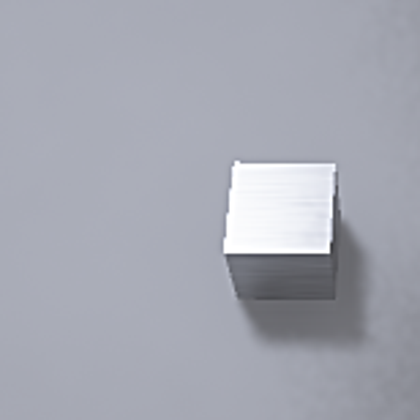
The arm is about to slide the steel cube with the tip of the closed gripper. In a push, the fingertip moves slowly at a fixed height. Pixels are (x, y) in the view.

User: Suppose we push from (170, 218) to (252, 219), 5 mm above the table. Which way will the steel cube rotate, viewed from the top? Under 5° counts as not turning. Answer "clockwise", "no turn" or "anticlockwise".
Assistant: clockwise
